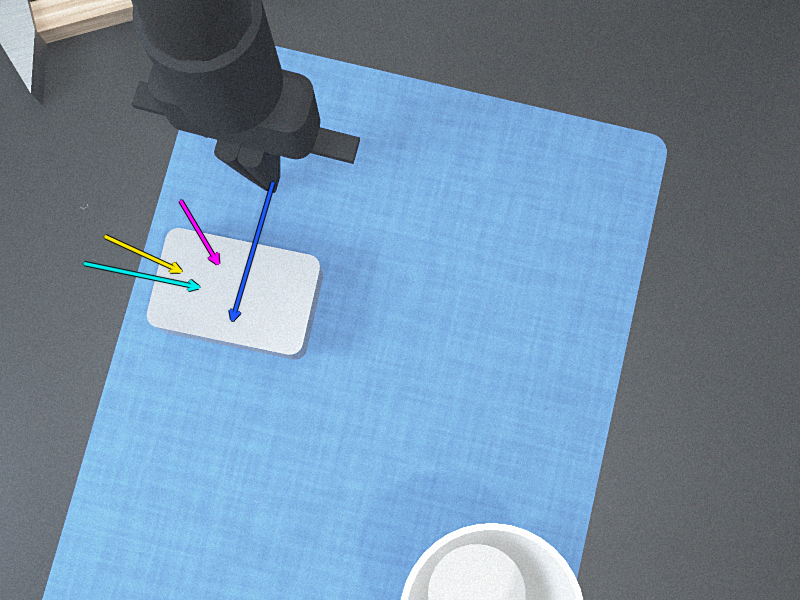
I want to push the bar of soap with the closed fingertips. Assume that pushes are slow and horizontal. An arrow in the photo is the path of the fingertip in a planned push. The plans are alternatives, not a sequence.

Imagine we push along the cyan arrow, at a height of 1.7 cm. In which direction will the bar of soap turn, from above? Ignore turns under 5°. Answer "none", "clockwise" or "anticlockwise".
none

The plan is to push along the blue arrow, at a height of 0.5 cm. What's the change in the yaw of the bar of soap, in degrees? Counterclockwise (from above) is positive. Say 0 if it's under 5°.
0
